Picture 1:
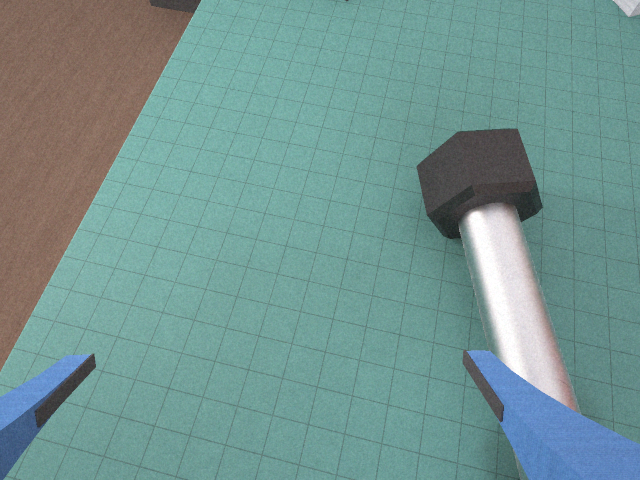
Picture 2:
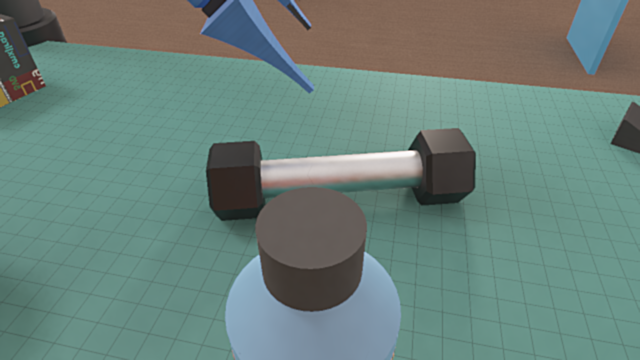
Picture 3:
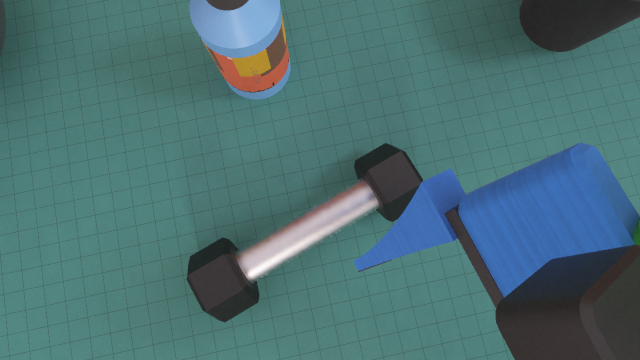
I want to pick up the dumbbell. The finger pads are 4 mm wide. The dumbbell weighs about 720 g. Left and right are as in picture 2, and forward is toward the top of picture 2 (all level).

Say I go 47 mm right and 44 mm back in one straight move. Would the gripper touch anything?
No.
